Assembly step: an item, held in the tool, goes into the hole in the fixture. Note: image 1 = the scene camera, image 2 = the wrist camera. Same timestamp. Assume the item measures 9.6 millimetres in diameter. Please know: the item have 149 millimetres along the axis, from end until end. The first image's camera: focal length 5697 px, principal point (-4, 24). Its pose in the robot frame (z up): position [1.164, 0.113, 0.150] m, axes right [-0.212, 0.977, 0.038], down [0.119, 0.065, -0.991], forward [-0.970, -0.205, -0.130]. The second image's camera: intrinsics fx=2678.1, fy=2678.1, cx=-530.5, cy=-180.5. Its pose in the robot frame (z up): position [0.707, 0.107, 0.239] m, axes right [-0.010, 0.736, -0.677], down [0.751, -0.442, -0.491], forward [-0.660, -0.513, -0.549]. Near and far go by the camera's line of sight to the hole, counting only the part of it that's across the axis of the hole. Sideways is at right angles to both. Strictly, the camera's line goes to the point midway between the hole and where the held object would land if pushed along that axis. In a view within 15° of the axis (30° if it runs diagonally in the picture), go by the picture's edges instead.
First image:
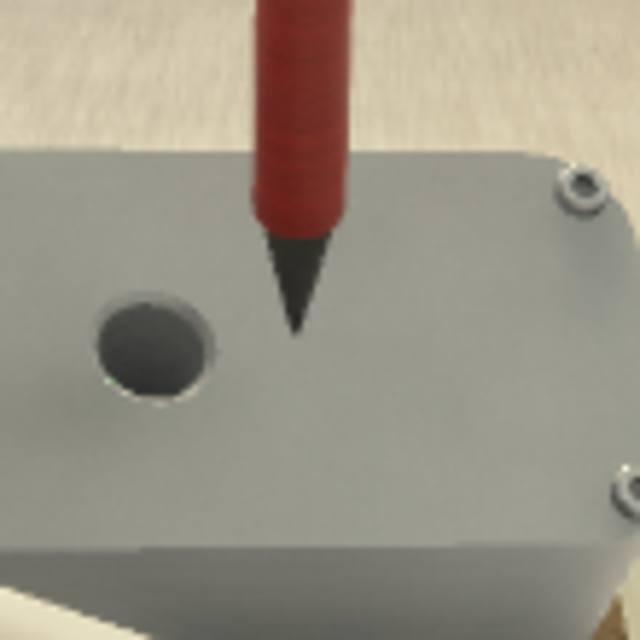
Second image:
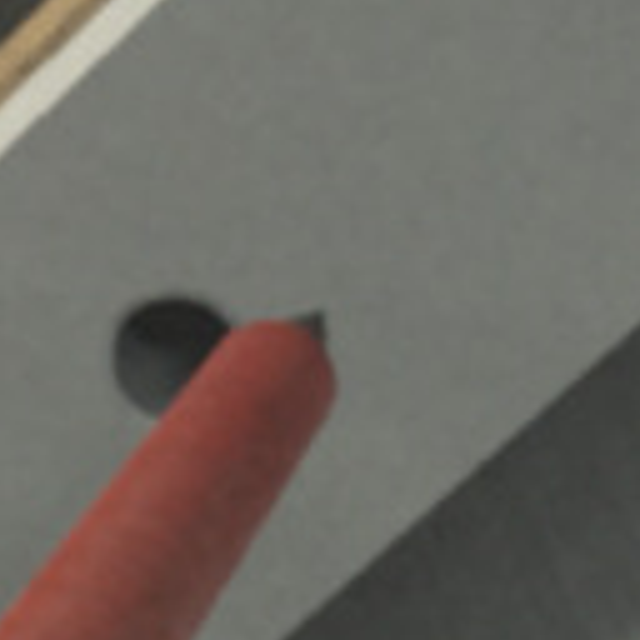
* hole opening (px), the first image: (153, 346)
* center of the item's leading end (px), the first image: (295, 332)
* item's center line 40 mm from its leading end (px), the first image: (302, 79)
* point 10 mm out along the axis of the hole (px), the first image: (172, 297)
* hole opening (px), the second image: (177, 363)
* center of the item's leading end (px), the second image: (319, 315)
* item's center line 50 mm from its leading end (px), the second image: (197, 490)
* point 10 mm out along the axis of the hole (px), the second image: (181, 393)
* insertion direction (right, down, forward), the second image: [0.22, -0.06, 0.97]
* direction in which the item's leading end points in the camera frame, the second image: [0.45, -0.08, 0.89]
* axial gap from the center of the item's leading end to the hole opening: 0.86 cm
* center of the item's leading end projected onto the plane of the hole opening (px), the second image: (311, 292)
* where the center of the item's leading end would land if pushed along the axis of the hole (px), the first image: (277, 373)

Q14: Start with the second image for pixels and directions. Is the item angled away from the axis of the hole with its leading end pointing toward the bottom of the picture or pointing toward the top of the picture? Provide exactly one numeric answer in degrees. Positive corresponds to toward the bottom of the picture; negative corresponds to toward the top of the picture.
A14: -1

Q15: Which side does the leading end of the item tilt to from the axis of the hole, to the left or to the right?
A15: right

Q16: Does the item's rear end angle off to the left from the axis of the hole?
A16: yes

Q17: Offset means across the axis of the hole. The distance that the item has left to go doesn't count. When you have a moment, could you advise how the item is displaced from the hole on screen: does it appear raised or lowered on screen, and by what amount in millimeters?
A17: Raised, 7.1 mm

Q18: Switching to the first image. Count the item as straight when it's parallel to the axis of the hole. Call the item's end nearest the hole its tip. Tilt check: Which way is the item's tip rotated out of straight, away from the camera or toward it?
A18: The tip is rotated 3° toward the camera.
